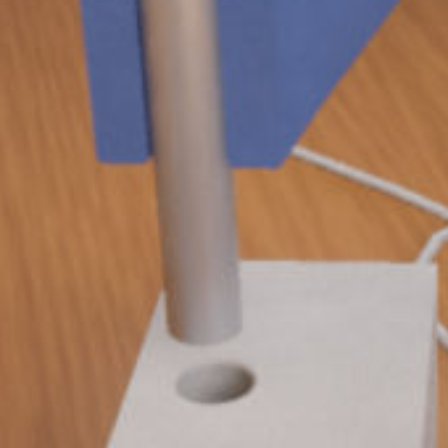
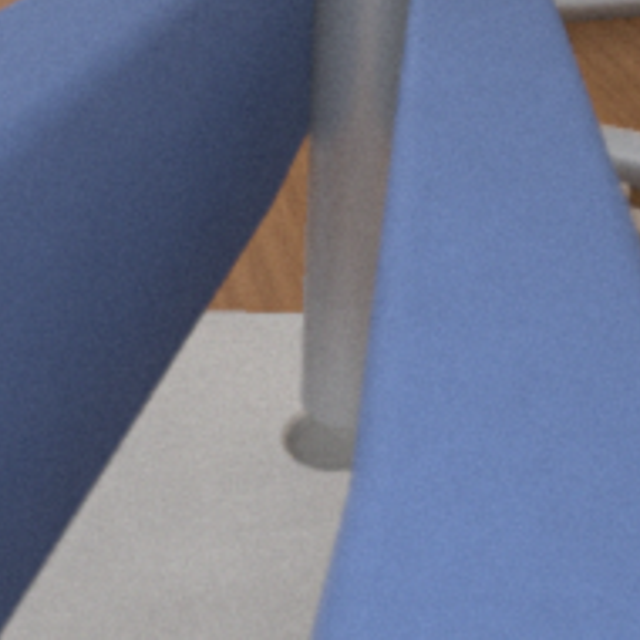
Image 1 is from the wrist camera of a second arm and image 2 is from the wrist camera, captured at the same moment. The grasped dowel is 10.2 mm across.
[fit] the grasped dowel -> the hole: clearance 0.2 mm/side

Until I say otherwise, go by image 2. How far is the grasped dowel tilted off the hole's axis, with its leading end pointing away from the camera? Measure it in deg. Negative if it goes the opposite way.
0

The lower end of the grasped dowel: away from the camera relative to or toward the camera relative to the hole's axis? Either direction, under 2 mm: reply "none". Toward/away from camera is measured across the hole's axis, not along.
toward

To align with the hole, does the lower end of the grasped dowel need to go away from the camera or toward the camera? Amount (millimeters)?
away, 4 mm

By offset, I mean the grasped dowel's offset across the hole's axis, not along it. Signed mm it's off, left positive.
-1 mm

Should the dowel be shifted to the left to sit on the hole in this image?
Yes
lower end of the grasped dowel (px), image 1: (205, 326)
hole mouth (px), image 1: (214, 381)
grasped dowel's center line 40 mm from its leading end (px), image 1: (184, 46)
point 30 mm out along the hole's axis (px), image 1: (199, 179)
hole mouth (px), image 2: (342, 434)
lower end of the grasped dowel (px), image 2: (356, 395)
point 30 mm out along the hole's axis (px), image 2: (354, 136)
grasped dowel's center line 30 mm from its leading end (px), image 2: (369, 85)
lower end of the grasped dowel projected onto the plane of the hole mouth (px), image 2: (354, 457)
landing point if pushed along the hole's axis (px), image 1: (208, 366)
